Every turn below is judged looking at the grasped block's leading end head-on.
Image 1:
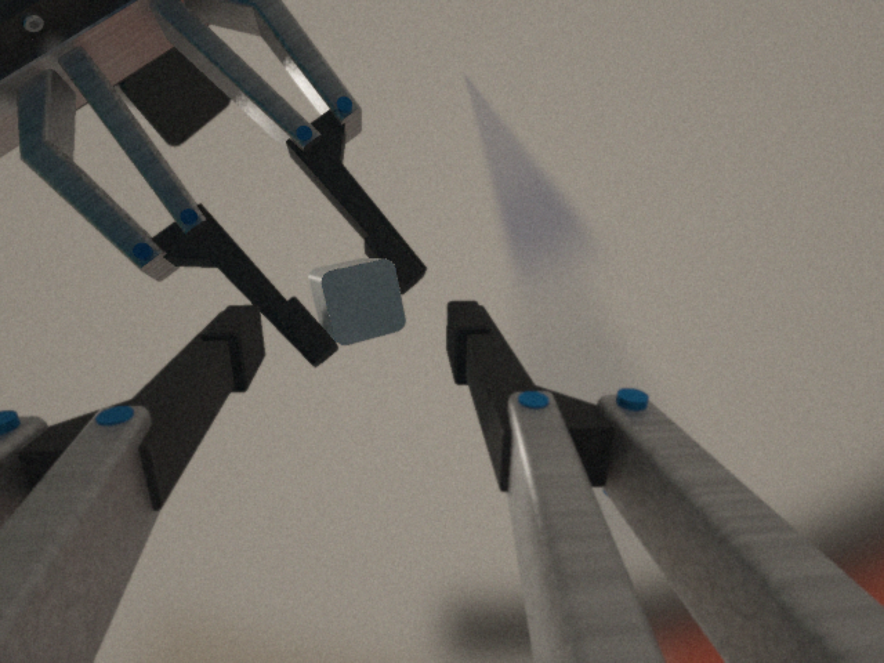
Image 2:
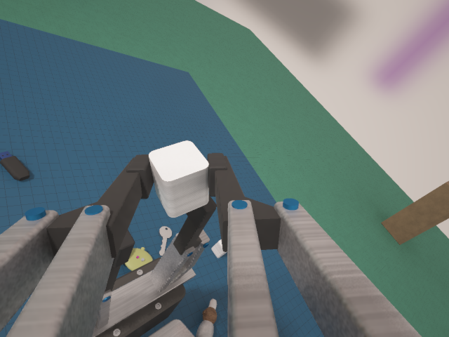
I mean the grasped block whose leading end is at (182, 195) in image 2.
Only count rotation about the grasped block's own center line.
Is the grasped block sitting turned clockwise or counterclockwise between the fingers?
clockwise
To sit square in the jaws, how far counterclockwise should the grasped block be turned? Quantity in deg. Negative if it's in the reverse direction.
26.1
